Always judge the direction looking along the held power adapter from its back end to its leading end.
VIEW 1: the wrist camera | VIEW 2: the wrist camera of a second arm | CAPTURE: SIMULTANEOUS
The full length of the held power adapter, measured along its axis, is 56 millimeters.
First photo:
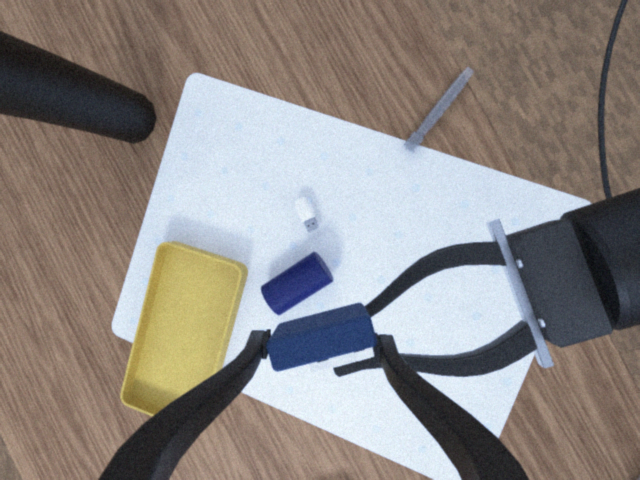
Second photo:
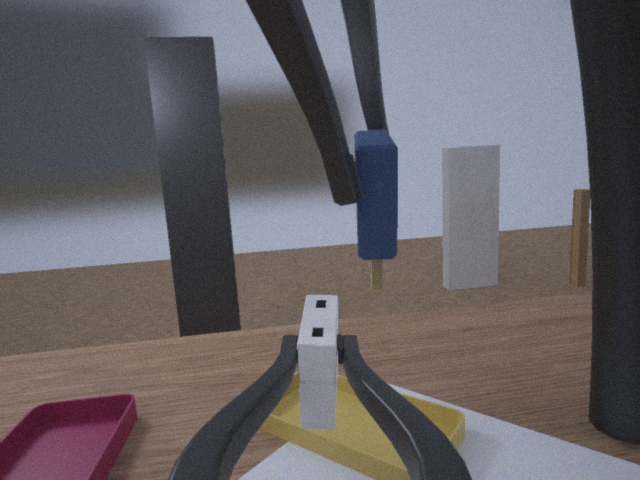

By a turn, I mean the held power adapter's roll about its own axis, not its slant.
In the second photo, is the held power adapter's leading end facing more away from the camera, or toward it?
away
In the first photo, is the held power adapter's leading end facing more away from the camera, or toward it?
away
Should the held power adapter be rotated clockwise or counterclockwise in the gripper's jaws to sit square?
clockwise
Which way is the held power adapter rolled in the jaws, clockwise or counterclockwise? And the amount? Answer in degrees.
counterclockwise, 16.7°
